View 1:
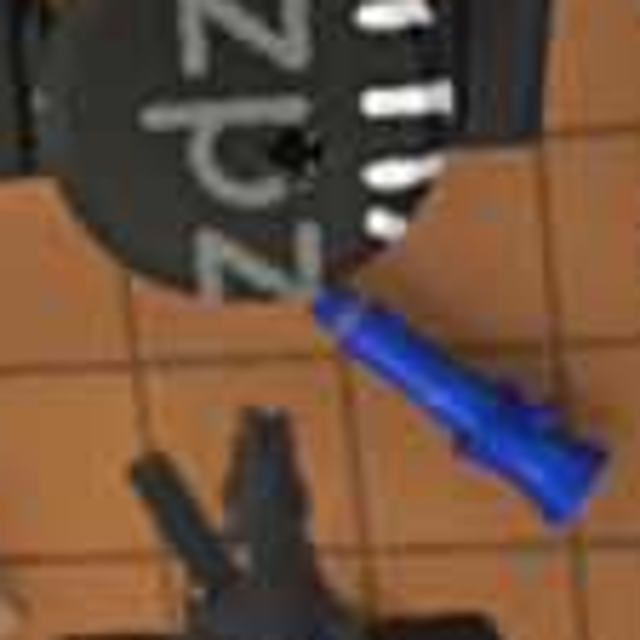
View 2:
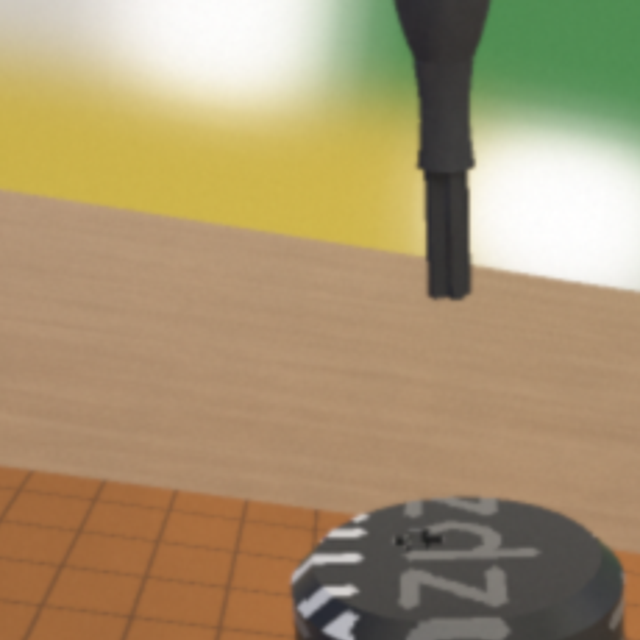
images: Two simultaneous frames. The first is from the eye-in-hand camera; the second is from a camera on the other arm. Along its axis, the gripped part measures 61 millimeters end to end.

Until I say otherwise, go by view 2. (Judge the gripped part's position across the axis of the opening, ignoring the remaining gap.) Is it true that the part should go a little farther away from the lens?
No
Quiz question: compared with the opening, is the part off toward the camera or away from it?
Away from it
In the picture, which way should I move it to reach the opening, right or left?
left
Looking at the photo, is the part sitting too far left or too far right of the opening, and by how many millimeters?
Too far right, 4 mm
